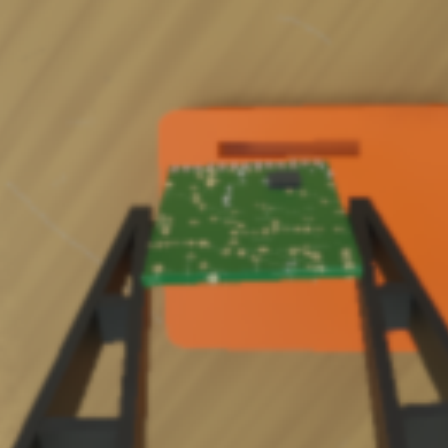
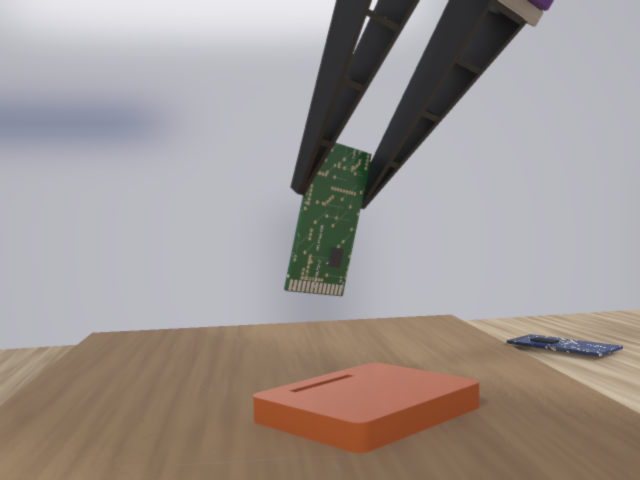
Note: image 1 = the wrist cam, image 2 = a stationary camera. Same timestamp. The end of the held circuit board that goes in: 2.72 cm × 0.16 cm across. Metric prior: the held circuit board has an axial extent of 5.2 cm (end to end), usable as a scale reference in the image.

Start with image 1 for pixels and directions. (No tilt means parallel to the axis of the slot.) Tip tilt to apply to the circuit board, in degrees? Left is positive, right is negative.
-10°
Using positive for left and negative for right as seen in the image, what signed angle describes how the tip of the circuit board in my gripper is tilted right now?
10°
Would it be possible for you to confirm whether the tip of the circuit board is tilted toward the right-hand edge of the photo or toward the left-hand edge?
It is tilted toward the left-hand edge.
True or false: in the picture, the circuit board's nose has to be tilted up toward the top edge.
False
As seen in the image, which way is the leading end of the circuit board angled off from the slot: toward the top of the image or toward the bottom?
top
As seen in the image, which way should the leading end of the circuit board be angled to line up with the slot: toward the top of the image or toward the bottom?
bottom
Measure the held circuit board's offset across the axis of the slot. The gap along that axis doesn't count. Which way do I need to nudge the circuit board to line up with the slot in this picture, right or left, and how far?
Right, 2 mm
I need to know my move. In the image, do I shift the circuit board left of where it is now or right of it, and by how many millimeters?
Right of it, 2 mm
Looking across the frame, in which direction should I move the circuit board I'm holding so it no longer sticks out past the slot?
To the right.
